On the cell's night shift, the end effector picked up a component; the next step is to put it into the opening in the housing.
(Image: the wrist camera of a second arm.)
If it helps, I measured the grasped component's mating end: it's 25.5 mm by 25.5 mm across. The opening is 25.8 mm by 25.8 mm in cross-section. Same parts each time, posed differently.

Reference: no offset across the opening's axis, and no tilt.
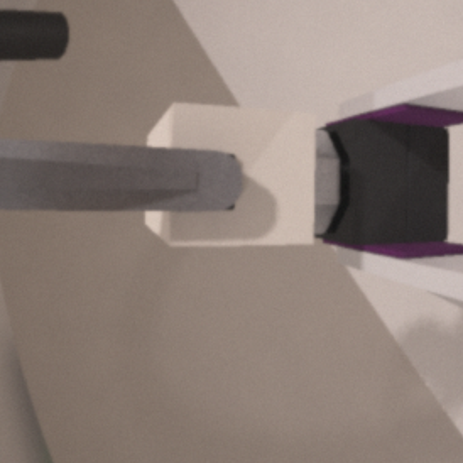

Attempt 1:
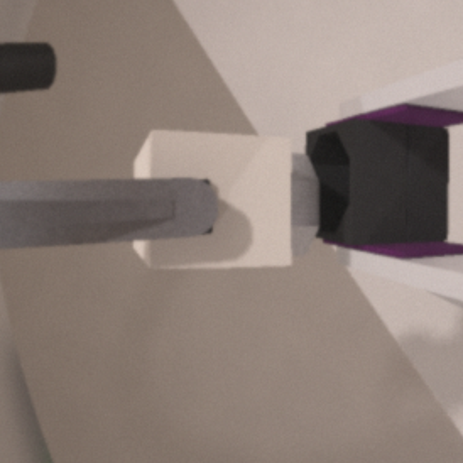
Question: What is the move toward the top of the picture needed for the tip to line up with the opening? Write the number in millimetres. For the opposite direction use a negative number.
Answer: 5.9
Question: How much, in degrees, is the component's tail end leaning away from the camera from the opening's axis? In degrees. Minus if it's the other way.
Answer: 0
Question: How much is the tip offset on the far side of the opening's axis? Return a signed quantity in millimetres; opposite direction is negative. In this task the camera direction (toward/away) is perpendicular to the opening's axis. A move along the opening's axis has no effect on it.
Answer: 3.8

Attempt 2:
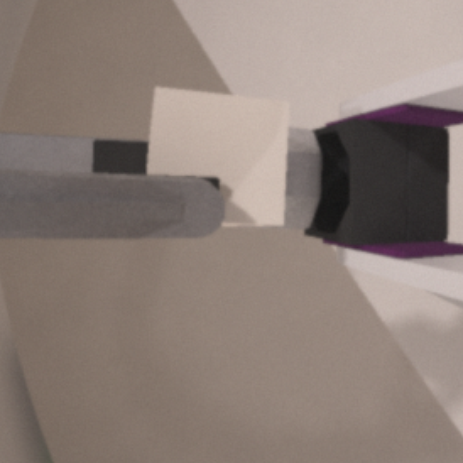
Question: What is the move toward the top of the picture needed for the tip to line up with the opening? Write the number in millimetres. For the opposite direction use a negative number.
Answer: -0.3
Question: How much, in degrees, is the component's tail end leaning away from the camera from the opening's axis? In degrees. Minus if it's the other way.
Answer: 4
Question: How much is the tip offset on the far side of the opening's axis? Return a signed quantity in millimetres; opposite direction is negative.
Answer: 5.0
